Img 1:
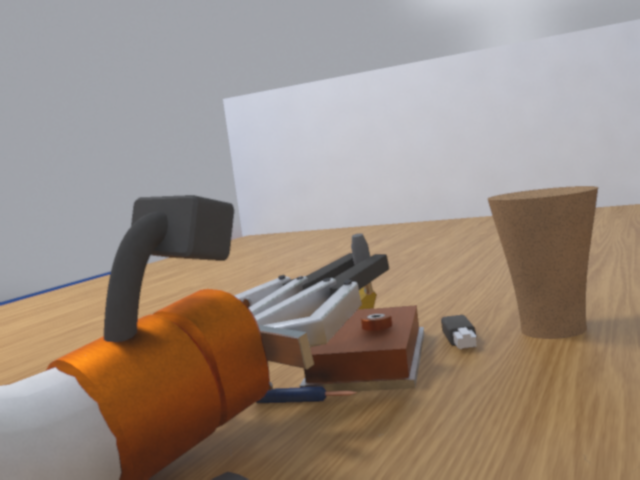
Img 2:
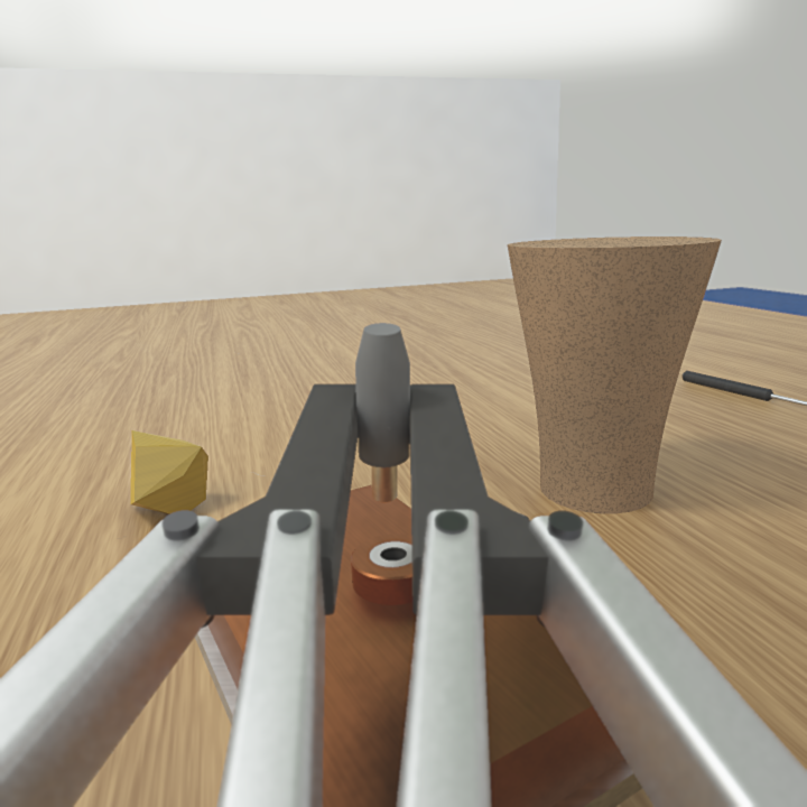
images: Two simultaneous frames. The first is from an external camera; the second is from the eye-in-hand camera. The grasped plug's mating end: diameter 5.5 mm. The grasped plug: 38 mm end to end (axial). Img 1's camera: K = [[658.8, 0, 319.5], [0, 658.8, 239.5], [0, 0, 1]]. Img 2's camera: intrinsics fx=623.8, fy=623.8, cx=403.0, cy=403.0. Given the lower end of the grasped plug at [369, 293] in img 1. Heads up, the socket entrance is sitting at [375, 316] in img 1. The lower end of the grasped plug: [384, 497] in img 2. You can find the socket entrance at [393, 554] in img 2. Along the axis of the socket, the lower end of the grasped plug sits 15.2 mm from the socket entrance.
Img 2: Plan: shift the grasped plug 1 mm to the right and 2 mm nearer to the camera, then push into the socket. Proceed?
Not yet. That move goes the wrong way. Tilt the grasped plug's rear end 9° further from the camera, pivoting on its lower end. Shift the grasped plug 1 mm to the right and 2 mm further from the camera. Then guide it straight in.
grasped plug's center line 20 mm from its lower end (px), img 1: [363, 263]
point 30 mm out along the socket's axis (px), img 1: [370, 269]
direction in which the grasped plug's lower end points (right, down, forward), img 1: [0.21, 0.94, 0.25]
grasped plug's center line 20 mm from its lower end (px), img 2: [383, 415]
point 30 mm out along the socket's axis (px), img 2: [387, 429]
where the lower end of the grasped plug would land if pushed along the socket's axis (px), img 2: [387, 560]
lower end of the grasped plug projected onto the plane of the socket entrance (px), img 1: [372, 317]
